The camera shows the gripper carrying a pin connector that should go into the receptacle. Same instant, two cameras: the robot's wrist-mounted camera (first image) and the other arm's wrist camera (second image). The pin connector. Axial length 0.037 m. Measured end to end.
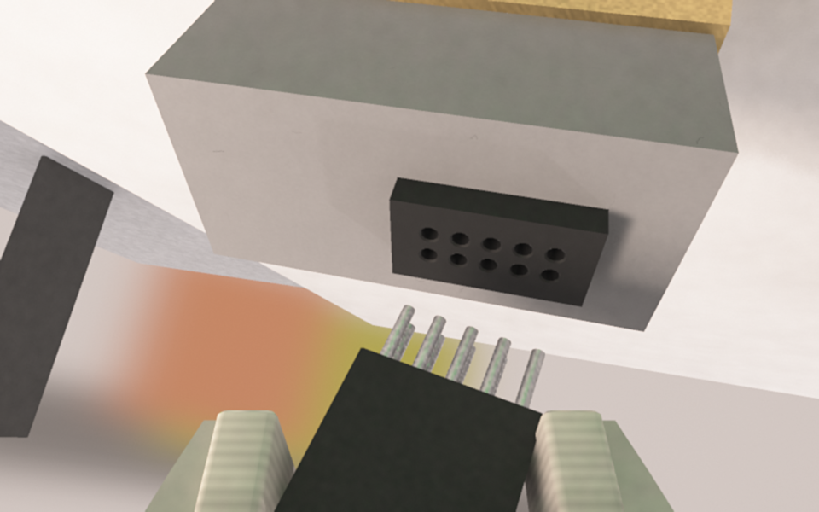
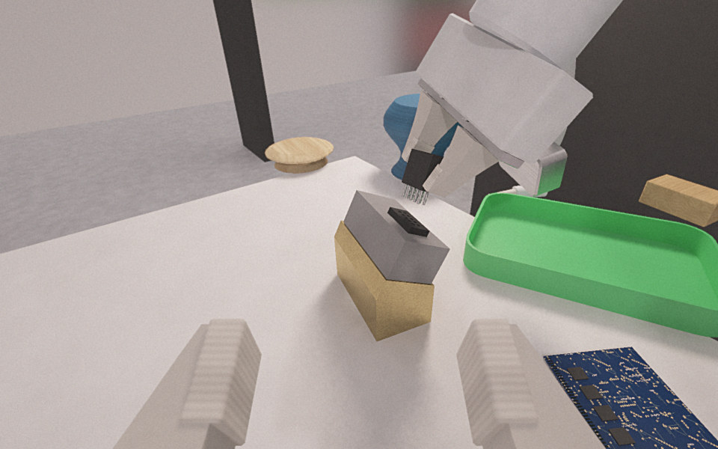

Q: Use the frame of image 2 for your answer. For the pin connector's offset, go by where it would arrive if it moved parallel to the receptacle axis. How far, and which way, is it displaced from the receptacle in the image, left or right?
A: 3 mm left
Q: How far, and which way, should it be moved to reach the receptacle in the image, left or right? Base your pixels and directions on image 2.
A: 3 mm right
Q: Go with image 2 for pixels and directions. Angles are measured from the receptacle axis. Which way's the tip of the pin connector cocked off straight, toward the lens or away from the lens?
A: Toward
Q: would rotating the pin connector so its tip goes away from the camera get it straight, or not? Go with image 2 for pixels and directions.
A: yes
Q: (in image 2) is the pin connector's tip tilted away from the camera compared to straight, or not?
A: no
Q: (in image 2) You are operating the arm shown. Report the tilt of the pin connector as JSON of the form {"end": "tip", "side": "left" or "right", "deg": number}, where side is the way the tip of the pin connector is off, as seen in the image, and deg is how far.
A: {"end": "tip", "side": "right", "deg": 8}
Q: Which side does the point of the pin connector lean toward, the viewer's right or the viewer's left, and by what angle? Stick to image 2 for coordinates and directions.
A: The viewer's right, 8°
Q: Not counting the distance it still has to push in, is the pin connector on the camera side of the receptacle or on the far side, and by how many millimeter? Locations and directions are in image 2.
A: On the camera side, 2 mm.
